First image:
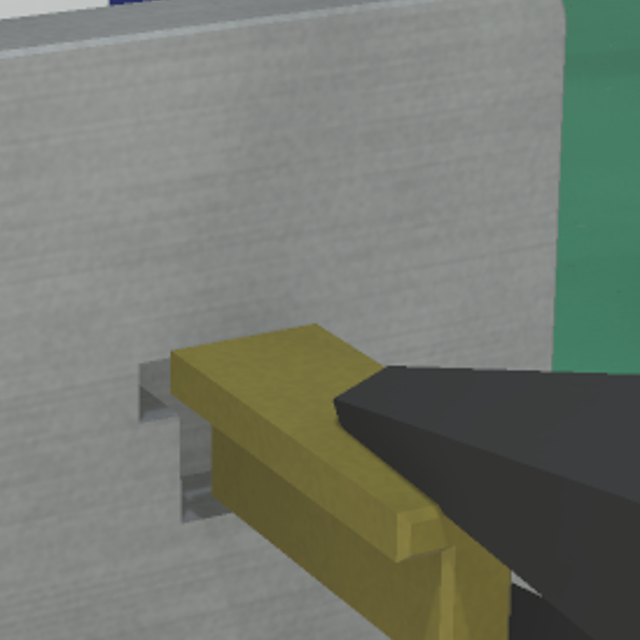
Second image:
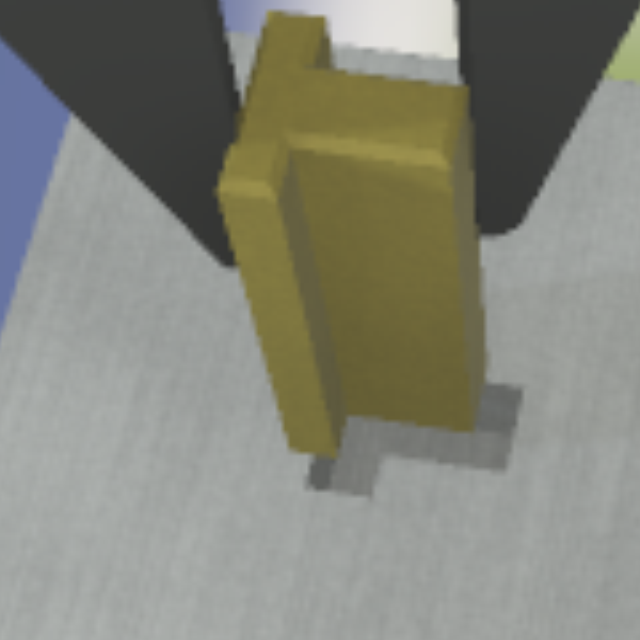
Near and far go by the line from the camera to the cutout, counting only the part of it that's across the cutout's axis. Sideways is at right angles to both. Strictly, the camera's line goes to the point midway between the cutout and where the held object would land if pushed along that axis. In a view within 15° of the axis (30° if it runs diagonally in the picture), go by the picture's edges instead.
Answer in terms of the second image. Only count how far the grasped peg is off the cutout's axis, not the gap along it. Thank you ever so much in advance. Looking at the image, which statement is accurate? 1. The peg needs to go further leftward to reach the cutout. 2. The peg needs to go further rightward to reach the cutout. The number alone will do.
2
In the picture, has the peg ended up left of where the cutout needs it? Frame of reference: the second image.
Yes
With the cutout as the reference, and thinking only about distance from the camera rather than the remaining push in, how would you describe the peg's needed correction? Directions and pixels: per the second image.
Closer to the camera
